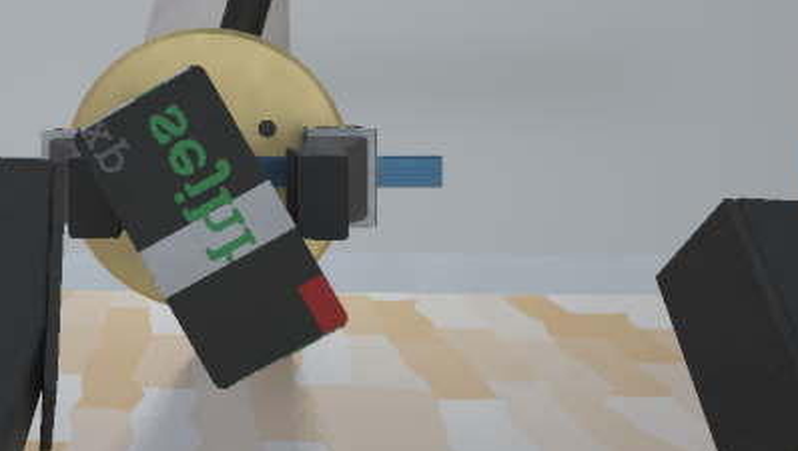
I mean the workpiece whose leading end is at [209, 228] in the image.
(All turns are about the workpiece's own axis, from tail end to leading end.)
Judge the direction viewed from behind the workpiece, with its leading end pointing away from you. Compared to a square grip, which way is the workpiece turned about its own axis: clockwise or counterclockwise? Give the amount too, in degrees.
30° clockwise
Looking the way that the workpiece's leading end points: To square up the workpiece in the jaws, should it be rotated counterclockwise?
yes
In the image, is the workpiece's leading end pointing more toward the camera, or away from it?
toward
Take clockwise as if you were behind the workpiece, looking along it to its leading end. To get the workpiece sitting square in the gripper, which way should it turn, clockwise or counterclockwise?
counterclockwise
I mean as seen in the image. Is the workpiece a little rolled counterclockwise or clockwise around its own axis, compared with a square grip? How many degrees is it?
30° counterclockwise
